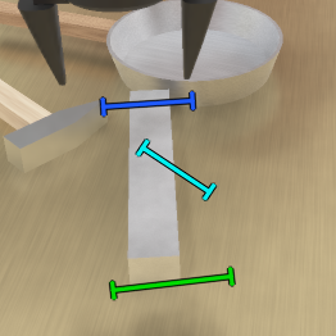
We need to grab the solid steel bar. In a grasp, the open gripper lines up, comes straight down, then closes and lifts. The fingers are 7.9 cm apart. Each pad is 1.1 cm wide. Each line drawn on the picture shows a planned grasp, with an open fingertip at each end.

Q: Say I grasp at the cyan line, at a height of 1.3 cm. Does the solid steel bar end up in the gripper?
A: No
